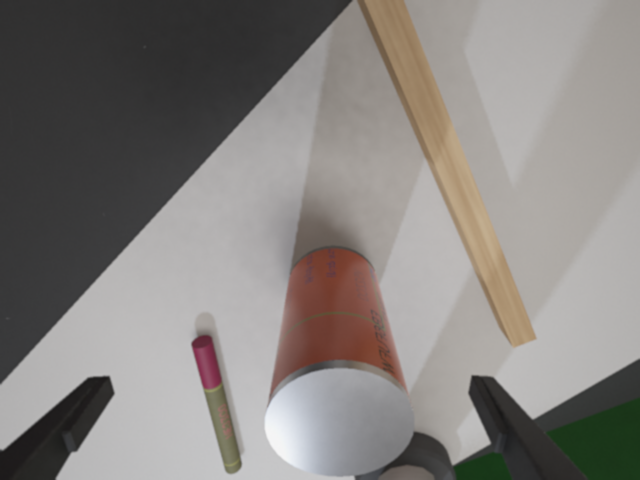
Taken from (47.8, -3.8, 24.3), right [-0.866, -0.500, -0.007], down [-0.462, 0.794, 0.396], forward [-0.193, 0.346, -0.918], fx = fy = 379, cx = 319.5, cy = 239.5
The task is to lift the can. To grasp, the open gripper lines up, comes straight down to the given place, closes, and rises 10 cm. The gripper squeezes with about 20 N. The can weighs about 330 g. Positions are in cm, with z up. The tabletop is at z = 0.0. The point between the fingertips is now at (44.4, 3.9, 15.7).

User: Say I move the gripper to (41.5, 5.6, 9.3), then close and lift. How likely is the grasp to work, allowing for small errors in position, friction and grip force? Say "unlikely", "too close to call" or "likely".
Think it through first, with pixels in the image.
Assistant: Open fingertips: (227, 331) and (446, 330)
Their height above the table: 9.3 cm
Way in: clear.
The fingers overlap it by 2.9 cm from their tips.
They meet a corner or a slope.
That's too steep for friction to hold.
Answer: unlikely
